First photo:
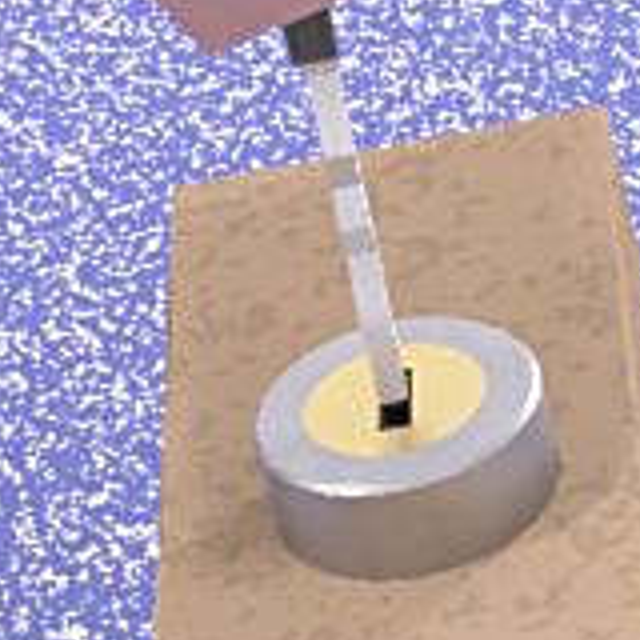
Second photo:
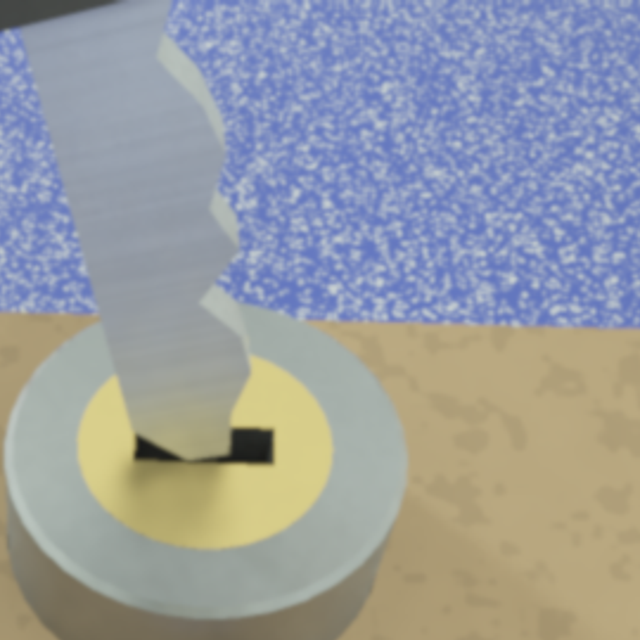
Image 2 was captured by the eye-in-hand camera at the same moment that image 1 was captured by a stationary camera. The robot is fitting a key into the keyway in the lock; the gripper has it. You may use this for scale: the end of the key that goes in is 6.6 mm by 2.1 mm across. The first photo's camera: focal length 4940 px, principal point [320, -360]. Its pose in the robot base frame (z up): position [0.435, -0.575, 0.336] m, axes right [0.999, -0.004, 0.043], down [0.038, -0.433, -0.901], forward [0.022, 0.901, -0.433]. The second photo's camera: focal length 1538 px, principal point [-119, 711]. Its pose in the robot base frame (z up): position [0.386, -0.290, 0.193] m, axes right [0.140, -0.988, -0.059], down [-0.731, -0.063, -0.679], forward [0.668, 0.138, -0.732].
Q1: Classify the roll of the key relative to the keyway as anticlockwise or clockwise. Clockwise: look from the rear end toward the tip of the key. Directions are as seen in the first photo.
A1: Anticlockwise
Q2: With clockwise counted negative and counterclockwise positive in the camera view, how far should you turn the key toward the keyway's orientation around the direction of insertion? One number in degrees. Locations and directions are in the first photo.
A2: -5°
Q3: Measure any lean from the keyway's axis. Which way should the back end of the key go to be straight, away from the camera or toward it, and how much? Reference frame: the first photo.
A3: Toward the camera, 13 degrees.
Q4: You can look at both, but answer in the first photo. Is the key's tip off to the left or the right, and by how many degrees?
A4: The left, 2°
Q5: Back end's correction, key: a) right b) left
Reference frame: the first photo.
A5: b
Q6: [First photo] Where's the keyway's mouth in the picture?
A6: [394, 399]
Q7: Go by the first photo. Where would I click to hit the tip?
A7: [393, 396]
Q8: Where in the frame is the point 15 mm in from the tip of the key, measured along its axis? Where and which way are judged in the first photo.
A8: [348, 190]
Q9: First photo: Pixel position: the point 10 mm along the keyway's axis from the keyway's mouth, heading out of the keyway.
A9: [363, 278]
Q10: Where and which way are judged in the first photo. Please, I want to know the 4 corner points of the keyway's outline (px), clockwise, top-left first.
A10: [376, 373], [411, 367], [413, 426], [378, 432]
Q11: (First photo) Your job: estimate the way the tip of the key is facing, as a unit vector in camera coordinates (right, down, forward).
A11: [0.21, 0.95, 0.21]
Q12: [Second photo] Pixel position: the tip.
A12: [207, 440]
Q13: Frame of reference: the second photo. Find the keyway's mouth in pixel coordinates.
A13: [203, 444]
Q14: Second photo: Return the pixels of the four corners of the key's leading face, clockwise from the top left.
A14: [186, 427], [225, 421], [228, 453], [188, 460]
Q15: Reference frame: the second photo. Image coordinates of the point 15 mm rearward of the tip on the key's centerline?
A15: [159, 219]
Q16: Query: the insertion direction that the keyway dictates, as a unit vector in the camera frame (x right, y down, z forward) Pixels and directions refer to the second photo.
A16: [0.09, 0.47, 0.88]
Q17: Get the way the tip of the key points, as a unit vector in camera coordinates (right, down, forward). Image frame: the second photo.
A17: [0.31, 0.48, 0.82]
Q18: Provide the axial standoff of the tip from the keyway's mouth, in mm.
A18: 0 mm
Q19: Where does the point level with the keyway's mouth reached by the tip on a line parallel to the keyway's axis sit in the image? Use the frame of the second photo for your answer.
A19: [206, 445]
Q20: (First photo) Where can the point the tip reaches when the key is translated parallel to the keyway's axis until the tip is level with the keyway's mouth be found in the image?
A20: [394, 401]
